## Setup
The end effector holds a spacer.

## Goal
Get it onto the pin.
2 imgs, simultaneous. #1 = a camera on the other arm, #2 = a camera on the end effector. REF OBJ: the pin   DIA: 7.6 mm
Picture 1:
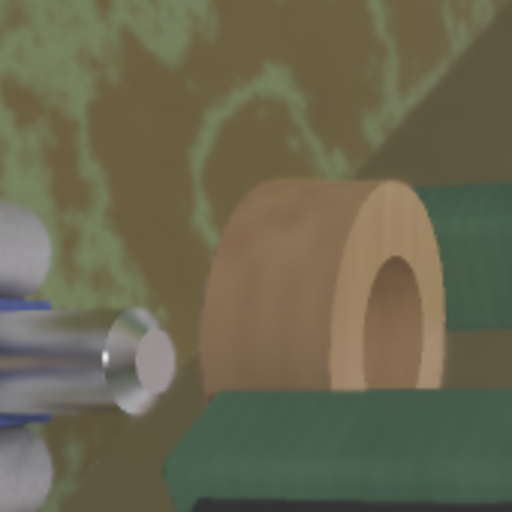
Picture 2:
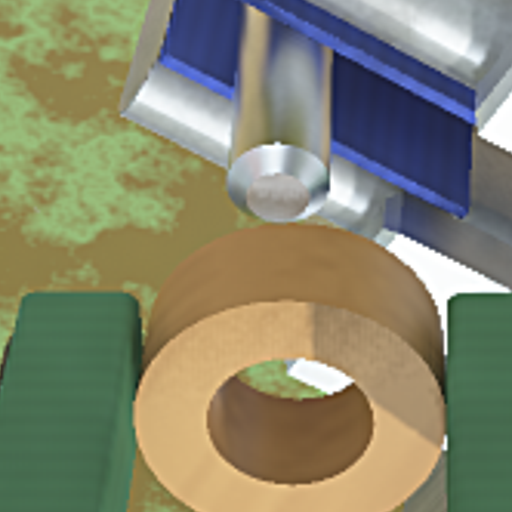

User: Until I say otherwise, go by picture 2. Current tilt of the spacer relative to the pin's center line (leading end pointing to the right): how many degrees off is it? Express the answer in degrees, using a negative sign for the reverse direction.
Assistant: 1.4
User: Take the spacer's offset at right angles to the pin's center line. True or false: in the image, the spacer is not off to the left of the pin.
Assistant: True
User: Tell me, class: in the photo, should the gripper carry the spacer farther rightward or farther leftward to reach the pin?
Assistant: It should carry it farther leftward.
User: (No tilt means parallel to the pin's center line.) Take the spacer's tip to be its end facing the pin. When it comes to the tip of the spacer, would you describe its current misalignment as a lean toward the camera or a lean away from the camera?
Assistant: Away
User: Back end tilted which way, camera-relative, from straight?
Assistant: Toward the camera.
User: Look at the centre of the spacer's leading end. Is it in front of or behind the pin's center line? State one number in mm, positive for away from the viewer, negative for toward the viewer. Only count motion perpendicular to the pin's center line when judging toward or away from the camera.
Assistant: 2.9
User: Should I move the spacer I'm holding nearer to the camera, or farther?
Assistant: I should move it nearer.
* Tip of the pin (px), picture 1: (156, 361)
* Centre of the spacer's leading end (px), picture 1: (276, 334)
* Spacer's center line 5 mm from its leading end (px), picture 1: (346, 337)
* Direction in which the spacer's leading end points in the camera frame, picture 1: [-0.97, -0.05, 0.23]
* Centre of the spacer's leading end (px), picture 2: (296, 338)
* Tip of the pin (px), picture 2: (277, 197)
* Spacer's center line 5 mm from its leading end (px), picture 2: (292, 388)
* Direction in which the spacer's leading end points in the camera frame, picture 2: [-0.01, -0.49, 0.87]
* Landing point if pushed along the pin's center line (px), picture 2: (300, 227)
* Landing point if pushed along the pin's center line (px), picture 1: (131, 336)
